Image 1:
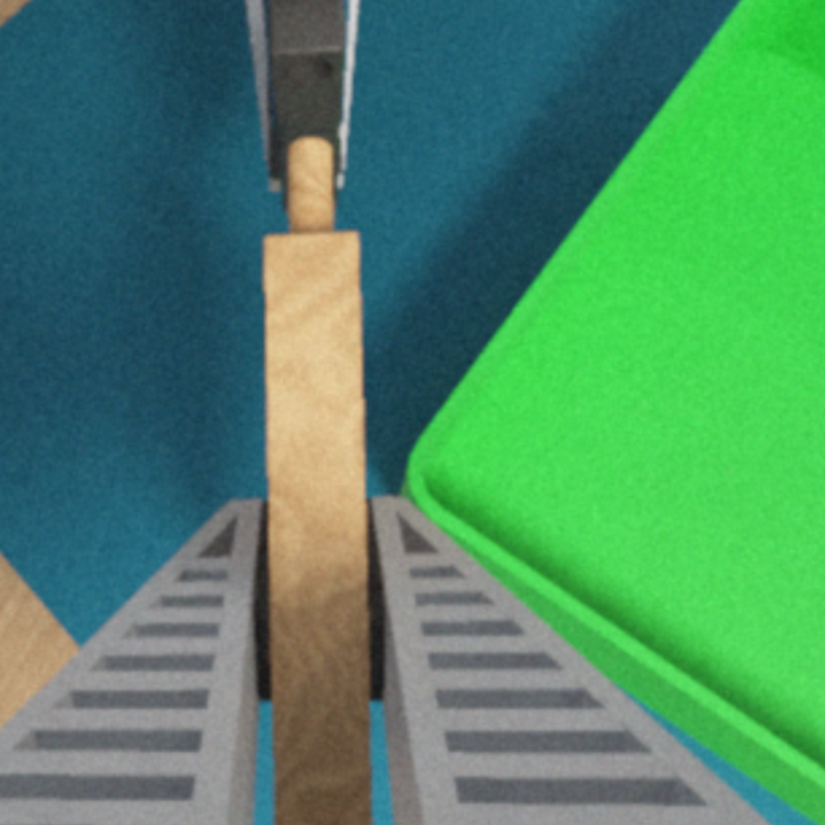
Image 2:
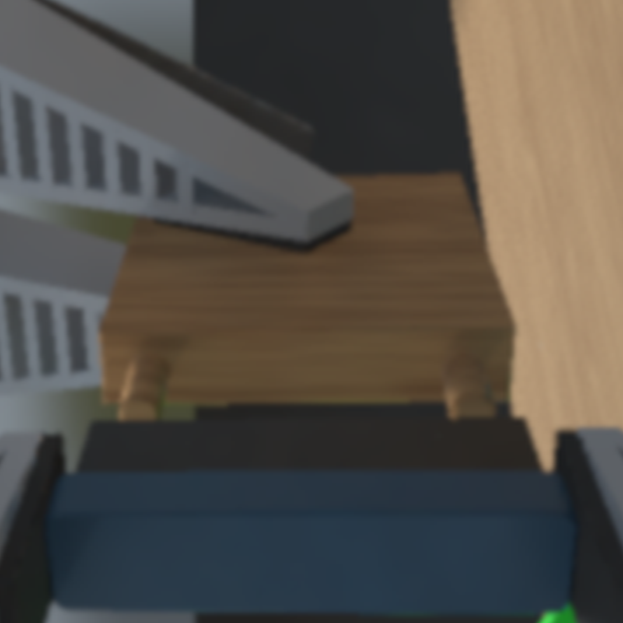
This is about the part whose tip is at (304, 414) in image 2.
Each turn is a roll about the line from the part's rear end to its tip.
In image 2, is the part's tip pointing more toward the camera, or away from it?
toward

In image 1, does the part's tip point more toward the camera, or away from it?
away
